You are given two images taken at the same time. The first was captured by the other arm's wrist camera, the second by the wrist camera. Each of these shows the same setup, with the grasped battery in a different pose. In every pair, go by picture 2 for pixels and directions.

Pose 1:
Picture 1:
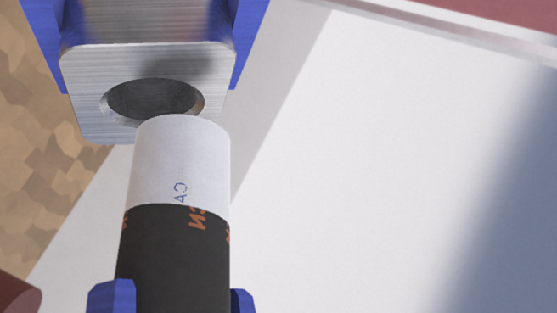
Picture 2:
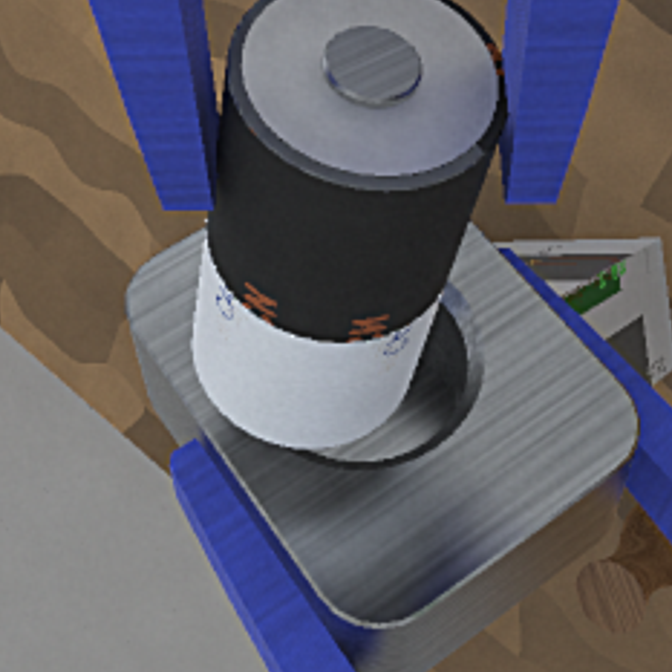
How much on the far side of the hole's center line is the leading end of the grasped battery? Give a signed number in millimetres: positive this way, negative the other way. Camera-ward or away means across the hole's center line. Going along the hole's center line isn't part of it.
-4.6
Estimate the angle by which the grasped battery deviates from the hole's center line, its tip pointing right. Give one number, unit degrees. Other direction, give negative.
-9
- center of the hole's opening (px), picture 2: (360, 353)
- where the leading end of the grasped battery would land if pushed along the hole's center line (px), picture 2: (307, 389)
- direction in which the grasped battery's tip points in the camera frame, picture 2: [-0.14, 0.63, 0.76]

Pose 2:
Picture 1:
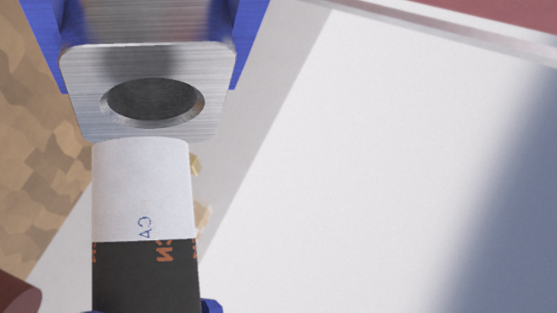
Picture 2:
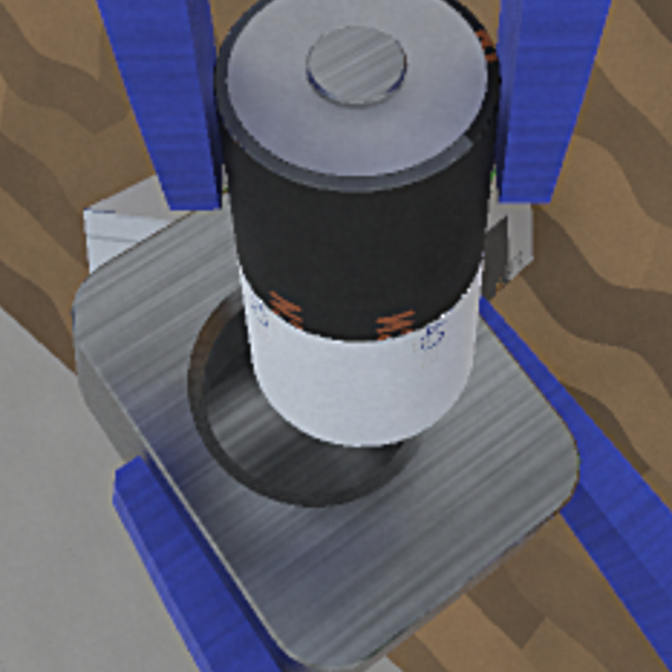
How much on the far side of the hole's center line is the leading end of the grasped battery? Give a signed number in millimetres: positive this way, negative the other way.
1.6
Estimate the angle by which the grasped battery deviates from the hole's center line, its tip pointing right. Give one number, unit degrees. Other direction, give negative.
11
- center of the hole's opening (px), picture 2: (312, 381)
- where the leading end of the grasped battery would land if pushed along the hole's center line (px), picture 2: (348, 382)
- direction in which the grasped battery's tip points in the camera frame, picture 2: [0.02, 0.63, 0.78]
